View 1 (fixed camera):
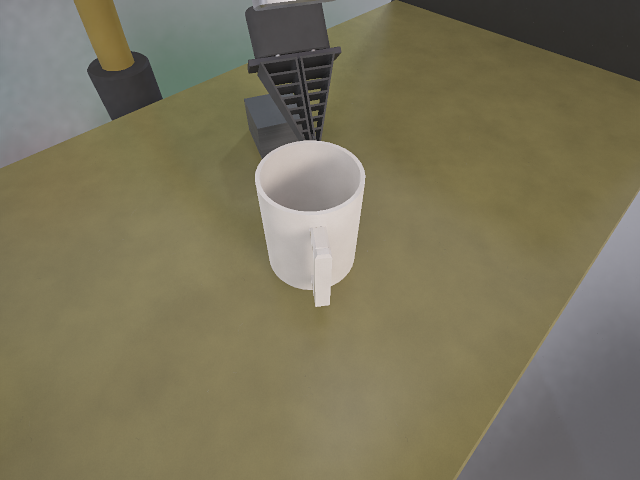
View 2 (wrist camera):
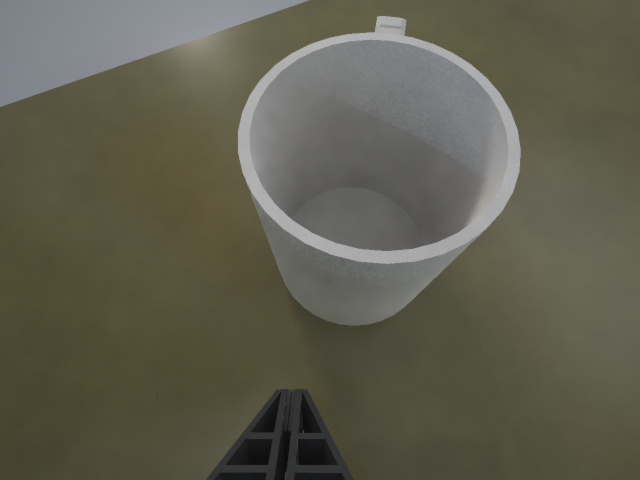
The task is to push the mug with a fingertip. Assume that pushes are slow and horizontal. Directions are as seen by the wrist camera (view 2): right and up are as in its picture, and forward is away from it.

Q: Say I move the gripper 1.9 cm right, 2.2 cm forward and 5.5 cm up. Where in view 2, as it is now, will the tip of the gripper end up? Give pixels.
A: [346, 242]

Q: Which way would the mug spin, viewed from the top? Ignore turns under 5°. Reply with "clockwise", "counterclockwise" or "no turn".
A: no turn
